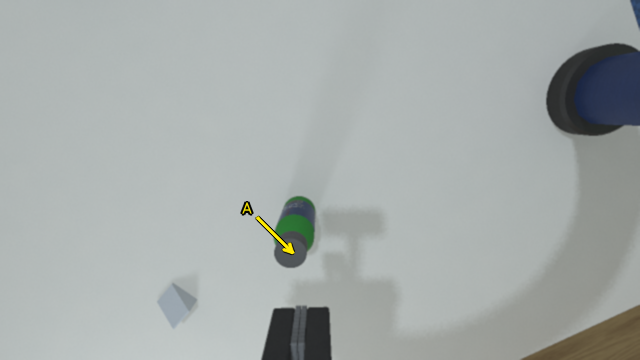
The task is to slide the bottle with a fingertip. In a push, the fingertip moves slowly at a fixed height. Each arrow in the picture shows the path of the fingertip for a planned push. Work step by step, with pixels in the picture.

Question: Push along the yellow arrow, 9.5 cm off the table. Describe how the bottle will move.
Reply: Center of mass: (296, 226)
Path: (257, 218) to (292, 252)
The push is 9.5 cm up, and the edge of the base is 2.0 cm past the center of mass.
Tipping takes table friction over about 0.2, and most tables have more.
Answer: It starts to tip over.
